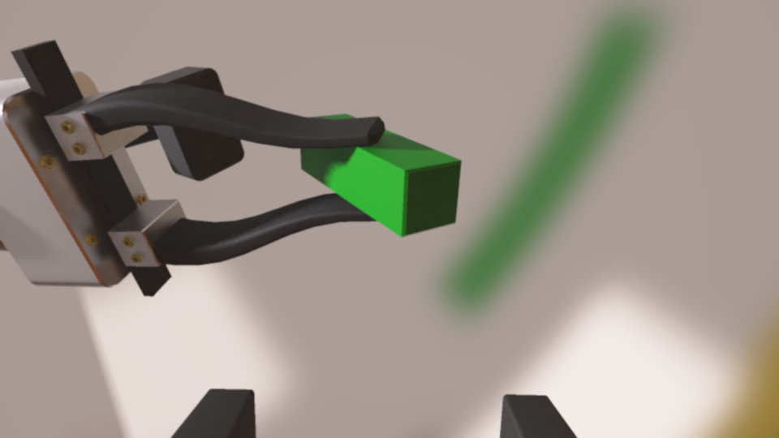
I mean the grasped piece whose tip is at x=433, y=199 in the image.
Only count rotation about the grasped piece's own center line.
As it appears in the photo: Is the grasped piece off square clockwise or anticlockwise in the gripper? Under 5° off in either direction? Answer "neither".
clockwise
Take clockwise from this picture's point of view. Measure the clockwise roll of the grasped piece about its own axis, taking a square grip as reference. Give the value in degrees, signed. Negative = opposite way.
13
